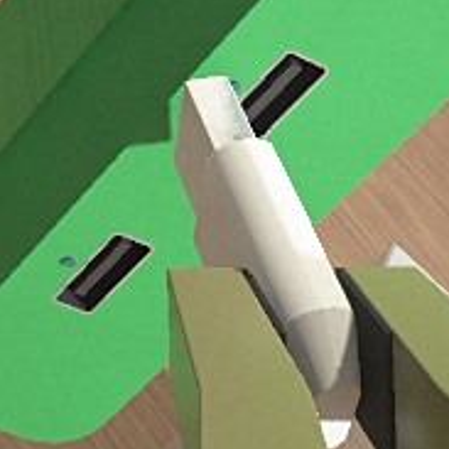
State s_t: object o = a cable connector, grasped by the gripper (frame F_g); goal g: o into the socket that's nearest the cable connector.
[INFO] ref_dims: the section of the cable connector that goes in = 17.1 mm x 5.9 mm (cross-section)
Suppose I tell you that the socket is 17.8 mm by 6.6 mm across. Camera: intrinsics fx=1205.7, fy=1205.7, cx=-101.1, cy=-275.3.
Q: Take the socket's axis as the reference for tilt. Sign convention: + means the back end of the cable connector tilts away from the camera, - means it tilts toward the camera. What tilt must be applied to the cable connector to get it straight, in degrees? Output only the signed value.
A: -8
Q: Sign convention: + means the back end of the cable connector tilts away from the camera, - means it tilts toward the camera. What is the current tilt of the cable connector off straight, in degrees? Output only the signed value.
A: +8
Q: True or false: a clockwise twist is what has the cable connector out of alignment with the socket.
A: False
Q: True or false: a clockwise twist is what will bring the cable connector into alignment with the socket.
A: True
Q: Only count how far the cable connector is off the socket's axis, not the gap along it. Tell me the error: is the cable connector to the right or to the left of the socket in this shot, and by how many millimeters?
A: To the left, 9.9 millimeters
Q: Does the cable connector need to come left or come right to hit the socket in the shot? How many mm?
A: Right, 9.9 mm
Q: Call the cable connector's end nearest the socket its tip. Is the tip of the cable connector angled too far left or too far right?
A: Too far left
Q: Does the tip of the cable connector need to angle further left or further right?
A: Further right
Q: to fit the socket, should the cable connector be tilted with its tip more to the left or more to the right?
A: right
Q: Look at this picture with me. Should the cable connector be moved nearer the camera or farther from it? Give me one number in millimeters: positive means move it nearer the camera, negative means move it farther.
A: -4.5 mm
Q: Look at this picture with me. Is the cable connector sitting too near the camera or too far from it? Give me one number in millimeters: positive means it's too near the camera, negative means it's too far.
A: +4.5 mm
